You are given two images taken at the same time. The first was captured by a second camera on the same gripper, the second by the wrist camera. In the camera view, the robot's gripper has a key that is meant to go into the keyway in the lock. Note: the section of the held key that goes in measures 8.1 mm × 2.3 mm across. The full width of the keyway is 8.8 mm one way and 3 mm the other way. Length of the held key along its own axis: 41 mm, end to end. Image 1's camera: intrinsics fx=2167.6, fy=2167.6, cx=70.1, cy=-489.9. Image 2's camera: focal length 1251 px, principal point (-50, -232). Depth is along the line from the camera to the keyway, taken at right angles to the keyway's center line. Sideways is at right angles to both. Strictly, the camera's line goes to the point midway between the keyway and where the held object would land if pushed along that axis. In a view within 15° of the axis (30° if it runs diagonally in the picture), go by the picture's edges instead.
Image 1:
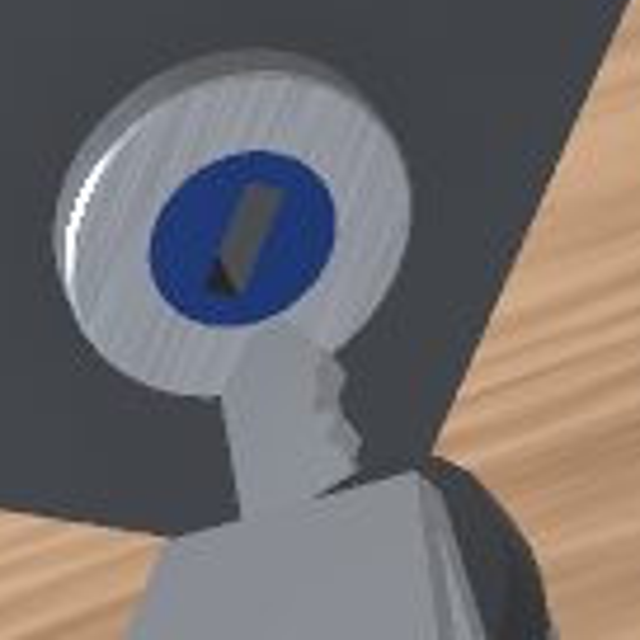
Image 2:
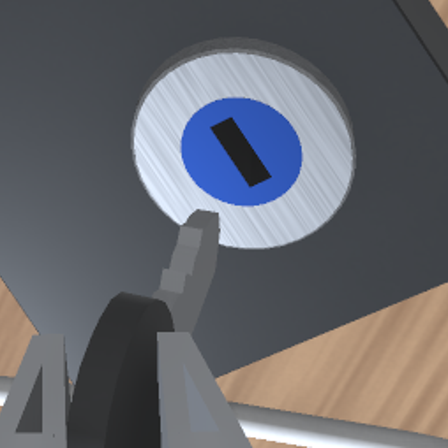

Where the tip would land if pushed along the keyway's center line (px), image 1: (211, 222)
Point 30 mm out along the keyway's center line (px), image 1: (405, 528)
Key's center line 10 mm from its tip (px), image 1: (295, 432)
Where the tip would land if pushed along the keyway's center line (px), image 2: (215, 156)
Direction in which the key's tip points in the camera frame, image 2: [0.42, -0.32, 0.85]
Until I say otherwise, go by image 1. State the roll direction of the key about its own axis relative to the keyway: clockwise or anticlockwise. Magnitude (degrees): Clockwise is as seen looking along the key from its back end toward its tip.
30° clockwise
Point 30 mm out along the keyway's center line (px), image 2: (230, 306)
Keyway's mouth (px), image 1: (243, 240)
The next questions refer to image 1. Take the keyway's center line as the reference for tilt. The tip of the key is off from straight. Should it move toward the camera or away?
toward
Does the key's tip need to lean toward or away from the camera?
It needs to lean toward the camera.
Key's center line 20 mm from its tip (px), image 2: (157, 351)
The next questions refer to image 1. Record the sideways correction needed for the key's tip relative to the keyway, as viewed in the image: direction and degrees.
Left, 9°
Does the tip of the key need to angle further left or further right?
Further left
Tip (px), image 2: (208, 220)
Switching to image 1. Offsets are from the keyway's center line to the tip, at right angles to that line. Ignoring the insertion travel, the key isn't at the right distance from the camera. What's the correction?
Move it farther from the camera.
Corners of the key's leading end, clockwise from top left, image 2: (197, 209), (218, 212), (220, 231), (199, 227)
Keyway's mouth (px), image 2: (240, 152)
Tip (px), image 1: (275, 340)
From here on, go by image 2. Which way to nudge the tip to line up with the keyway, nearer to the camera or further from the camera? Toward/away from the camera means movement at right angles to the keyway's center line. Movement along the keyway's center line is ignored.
Nearer
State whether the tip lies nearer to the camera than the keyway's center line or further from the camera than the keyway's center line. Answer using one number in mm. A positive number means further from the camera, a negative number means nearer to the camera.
1
